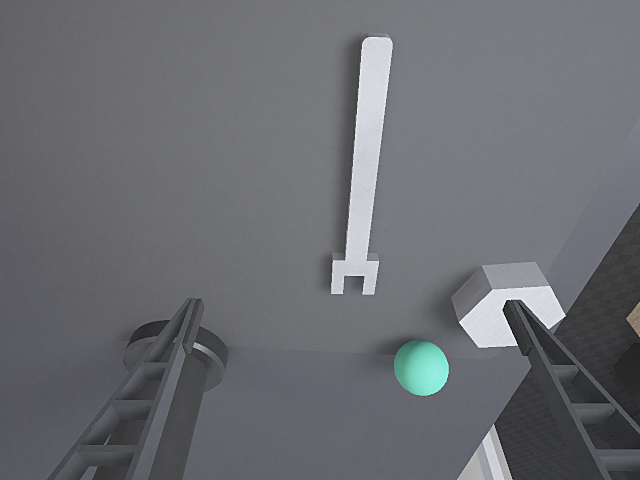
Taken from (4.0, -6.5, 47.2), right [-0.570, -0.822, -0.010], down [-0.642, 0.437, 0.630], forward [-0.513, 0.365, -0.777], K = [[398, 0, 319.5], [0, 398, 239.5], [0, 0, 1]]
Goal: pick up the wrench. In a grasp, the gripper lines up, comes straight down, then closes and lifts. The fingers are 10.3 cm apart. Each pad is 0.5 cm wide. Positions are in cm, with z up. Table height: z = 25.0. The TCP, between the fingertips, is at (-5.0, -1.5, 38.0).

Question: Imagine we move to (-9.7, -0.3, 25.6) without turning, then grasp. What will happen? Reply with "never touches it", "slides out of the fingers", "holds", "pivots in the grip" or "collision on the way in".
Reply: holds
